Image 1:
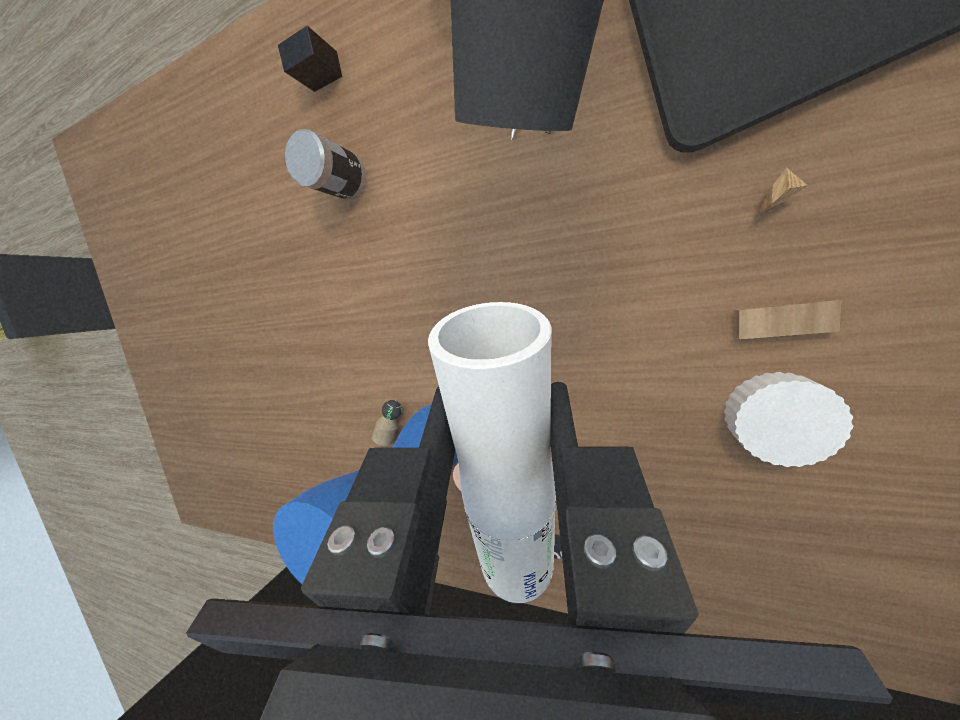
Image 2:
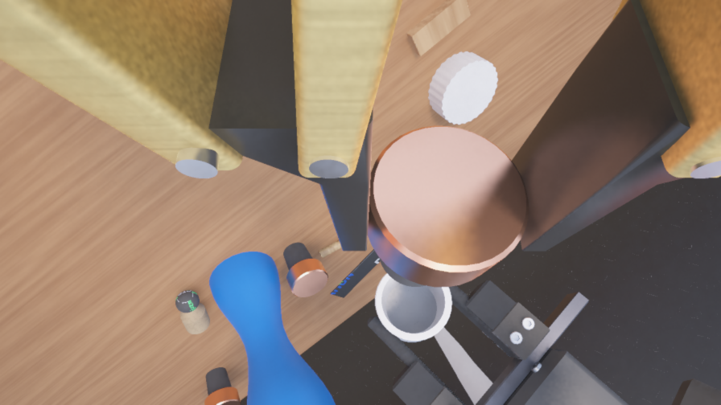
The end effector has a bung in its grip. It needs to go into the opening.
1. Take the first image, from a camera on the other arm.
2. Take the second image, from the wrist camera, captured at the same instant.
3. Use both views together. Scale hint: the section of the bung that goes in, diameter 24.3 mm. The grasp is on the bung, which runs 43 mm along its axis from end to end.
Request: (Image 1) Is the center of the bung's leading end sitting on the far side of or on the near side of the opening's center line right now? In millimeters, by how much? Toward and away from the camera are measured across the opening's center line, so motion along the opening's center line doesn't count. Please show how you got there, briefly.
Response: Leading end at (513, 124), opening at (488, 329)
Gap along the axis ≈ 39.3 mm
Pushed straight in, it lands at (522, 311)
Its miss has a component of 15.0 px to the far side
Scale that way ≈ 1.95 px/mm
Offset = 15.0 / 1.95 = 7.7 mm
Answer: Far side, 7.7 mm

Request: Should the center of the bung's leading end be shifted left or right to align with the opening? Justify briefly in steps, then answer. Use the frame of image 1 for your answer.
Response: Leading end at (513, 124), opening at (488, 329)
Gap along the axis ≈ 39.3 mm
Pushed straight in, it lands at (522, 311)
Its miss has a component of 35.2 px right
Scale that way ≈ 4.01 px/mm
Offset = 35.2 / 4.01 = 8.8 mm
Answer: Left

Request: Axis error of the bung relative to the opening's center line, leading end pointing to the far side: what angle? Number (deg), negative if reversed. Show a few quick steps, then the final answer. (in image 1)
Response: If it were straight, the bung would be seen about 90° from end-on
It's seen about 87° from end-on
Its back end leans 90 - 87 = 3° to the near side, so its leading end points to the far side
Answer: 3
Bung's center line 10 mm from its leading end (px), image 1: (520, 51)
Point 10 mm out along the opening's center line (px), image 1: (483, 291)
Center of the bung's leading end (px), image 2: (413, 251)
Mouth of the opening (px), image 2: (413, 300)
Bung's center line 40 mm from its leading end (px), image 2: (446, 196)
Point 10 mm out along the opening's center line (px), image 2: (413, 298)
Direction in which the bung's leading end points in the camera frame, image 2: [-0.06, 0.41, 0.91]
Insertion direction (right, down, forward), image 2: [0.11, 0.31, 0.94]
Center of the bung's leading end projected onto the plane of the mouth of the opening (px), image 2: (411, 270)
